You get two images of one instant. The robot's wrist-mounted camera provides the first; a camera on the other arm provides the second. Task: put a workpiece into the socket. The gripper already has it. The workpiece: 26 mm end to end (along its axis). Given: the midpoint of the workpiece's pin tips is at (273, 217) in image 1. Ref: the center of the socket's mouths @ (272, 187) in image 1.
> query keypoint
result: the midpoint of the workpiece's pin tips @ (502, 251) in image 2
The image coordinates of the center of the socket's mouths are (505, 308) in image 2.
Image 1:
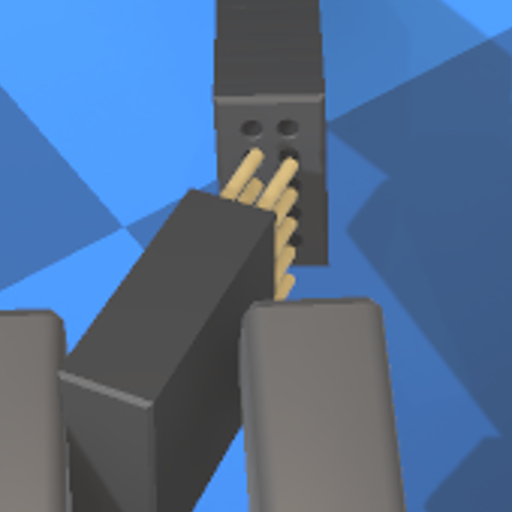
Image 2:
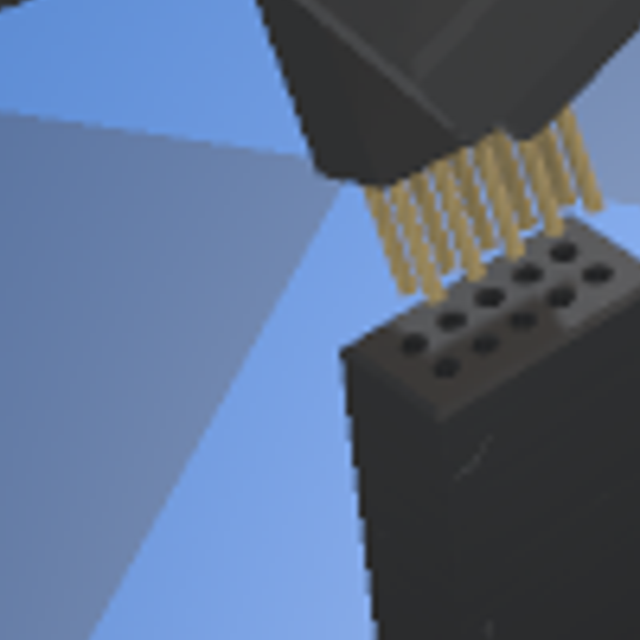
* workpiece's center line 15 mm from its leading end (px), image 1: (183, 356)
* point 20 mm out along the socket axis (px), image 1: (276, 389)
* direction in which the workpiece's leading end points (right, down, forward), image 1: [0.45, -0.45, 0.78]
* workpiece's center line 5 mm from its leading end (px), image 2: (472, 162)
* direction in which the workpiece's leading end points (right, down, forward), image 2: [0.28, 0.89, 0.35]
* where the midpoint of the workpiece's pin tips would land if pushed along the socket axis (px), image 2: (508, 306)
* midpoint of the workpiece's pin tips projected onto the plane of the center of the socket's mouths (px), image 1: (272, 185)
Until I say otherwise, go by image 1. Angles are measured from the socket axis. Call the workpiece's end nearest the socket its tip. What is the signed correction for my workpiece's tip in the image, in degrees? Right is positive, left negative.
-23°
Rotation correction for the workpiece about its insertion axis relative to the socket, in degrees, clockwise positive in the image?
-3
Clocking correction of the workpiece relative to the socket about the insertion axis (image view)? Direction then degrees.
CCW 3 deg
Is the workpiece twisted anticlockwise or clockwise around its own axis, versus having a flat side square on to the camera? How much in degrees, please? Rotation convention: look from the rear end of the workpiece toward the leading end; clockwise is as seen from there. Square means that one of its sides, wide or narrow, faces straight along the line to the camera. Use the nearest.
24° anticlockwise
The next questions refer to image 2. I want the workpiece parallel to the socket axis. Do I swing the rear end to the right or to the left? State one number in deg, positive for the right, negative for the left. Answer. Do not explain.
13
